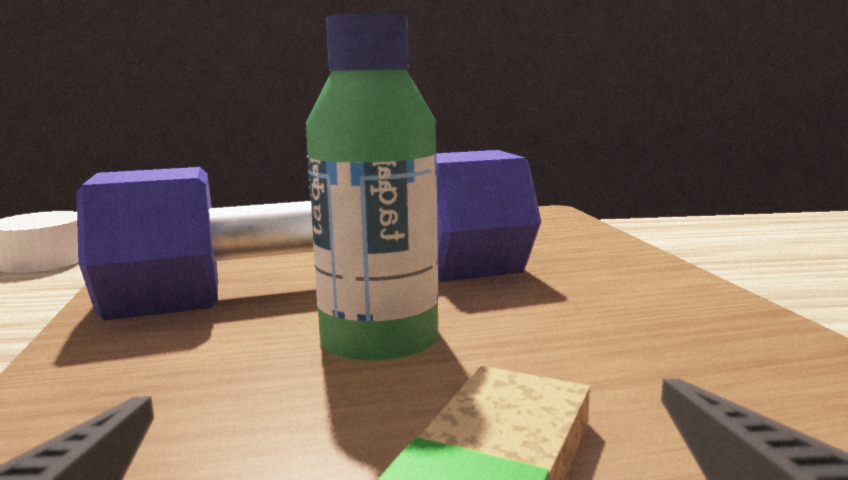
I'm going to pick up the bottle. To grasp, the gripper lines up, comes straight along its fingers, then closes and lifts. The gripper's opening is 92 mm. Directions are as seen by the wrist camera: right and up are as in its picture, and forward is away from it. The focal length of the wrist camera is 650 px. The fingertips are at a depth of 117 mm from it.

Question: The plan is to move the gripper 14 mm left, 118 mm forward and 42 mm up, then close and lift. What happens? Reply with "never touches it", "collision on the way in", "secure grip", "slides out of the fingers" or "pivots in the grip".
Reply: secure grip

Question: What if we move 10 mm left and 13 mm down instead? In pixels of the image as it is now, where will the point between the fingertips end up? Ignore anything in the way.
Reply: (356, 468)
